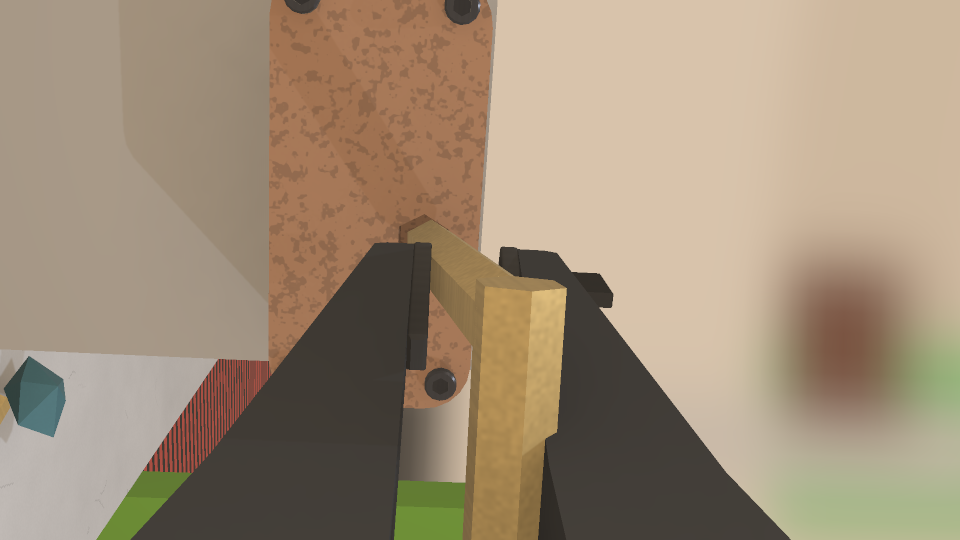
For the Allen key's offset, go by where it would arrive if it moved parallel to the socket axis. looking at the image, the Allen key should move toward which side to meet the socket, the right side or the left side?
the left side

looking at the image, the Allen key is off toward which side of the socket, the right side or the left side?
the right side

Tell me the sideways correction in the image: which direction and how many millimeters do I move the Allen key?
Left, 1 mm

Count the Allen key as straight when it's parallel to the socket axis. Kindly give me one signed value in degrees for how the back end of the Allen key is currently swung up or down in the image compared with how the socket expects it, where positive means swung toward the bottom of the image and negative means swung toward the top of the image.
-6°

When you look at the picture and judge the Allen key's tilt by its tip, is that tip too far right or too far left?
The tip is too far left.
